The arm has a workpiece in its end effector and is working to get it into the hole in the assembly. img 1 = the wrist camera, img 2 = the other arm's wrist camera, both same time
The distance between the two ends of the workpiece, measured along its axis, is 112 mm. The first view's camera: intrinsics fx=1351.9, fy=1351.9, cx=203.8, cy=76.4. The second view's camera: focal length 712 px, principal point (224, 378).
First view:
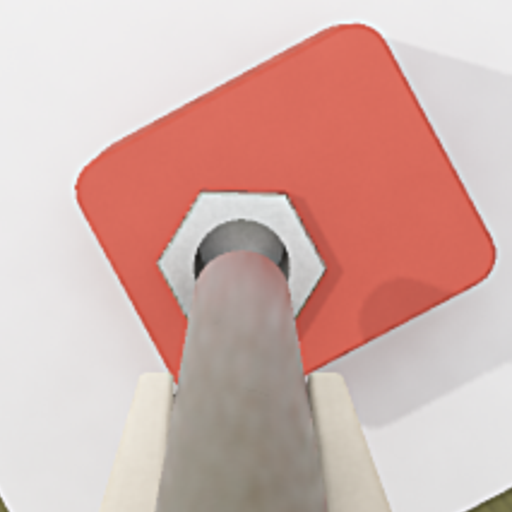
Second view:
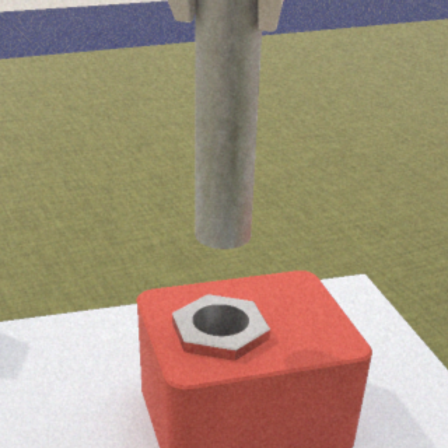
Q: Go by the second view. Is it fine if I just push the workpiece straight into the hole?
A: Yes. It's lined up and straight, so slide it straight in.
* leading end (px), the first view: (241, 298)
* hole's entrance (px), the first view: (241, 267)
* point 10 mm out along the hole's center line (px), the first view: (242, 279)
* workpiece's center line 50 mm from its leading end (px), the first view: (241, 403)
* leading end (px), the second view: (223, 235)
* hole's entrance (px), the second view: (220, 319)
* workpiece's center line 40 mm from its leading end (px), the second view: (228, 57)
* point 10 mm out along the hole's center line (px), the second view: (221, 286)
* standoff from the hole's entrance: 24 mm
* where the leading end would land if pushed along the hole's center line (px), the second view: (220, 319)
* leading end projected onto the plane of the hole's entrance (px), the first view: (241, 267)
